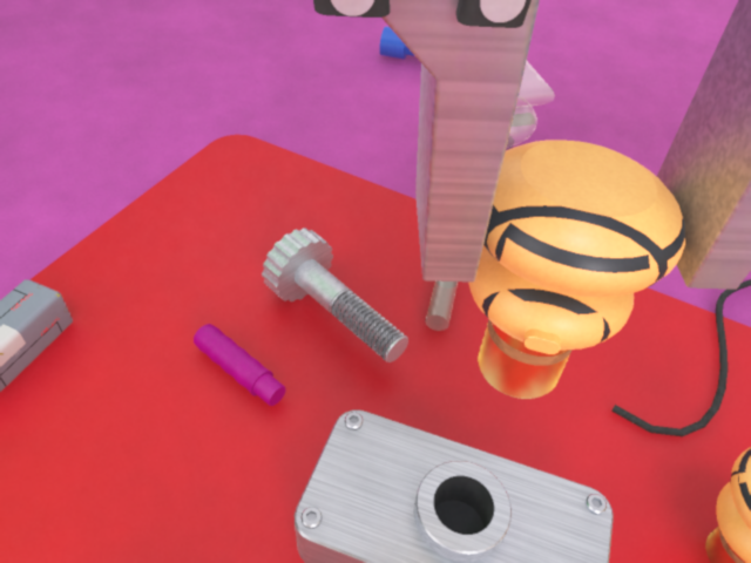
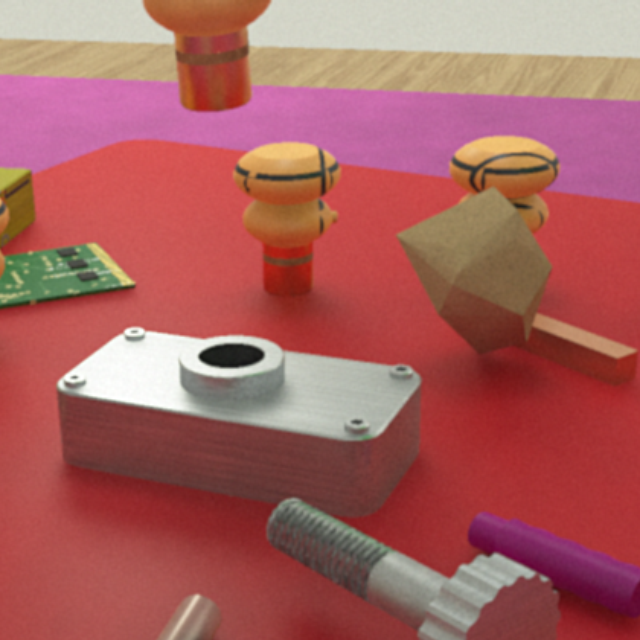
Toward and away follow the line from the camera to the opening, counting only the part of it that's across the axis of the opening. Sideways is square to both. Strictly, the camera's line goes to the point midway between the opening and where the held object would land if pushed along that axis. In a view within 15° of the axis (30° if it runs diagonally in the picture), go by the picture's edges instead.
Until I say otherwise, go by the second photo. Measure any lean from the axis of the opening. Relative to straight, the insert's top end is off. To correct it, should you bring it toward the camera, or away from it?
away
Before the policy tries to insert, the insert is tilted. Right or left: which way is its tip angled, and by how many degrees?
Right, 2 degrees
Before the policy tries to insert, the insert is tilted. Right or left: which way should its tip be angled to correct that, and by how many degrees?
Left, 2 degrees
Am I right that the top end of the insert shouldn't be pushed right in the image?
No
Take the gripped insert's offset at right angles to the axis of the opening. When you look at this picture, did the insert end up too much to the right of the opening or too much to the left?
left
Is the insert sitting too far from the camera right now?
No
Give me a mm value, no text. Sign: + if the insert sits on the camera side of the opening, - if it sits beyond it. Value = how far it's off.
0.9
